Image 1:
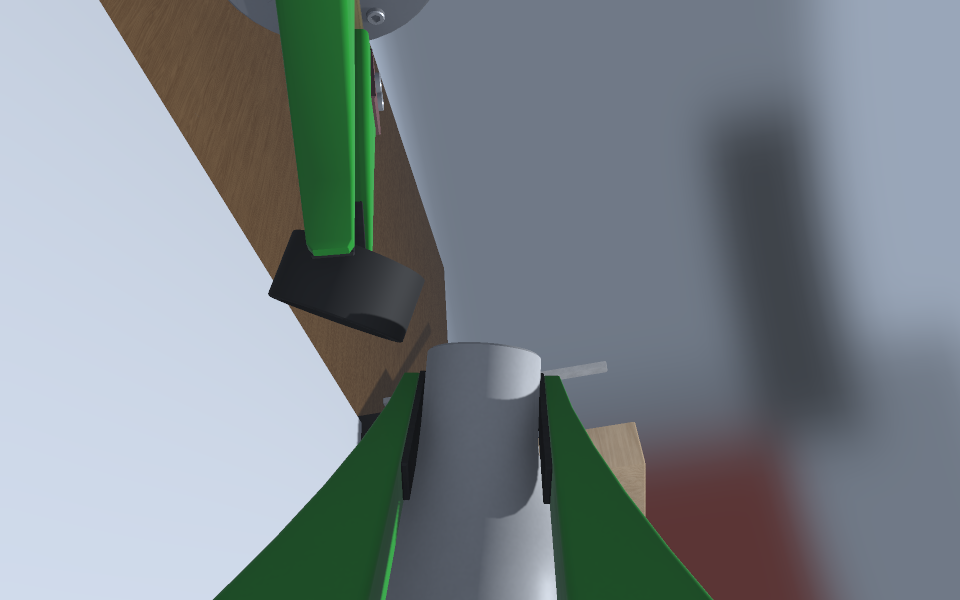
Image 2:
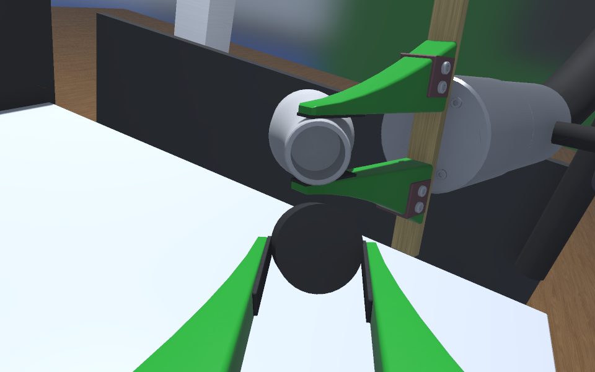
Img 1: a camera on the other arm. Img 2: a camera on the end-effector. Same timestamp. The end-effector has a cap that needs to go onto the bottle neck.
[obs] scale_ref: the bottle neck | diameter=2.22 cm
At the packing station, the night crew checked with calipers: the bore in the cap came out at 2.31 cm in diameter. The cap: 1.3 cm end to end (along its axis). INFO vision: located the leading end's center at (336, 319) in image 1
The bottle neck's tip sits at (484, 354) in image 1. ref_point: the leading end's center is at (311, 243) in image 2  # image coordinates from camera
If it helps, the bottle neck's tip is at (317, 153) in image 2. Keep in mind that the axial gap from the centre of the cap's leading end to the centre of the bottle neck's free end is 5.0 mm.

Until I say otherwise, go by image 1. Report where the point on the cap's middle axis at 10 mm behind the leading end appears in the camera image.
(353, 273)
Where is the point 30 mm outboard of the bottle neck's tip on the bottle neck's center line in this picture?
(493, 213)
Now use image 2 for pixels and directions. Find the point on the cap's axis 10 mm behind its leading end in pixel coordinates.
(317, 247)
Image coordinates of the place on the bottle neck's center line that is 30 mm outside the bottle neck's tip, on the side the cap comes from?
(325, 174)
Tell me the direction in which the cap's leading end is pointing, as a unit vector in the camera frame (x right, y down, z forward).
[-0.18, -0.01, 0.98]
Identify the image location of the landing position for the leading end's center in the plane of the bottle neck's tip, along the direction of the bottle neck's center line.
(310, 237)
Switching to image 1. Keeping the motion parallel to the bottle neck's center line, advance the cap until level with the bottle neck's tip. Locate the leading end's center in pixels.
(332, 344)
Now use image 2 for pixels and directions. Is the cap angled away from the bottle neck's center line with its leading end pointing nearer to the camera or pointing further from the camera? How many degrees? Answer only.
12.7° further
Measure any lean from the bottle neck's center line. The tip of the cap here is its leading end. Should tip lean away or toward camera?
toward
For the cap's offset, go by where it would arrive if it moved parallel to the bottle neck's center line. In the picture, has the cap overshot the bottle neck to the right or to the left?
It has overshot to the left.
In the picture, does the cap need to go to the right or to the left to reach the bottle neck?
It needs to go to the right.
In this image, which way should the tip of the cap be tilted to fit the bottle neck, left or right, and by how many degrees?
Right, 11.6 degrees
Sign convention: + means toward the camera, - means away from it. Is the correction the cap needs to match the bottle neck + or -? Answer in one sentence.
The correction is +.
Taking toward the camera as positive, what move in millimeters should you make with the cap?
28.6 mm
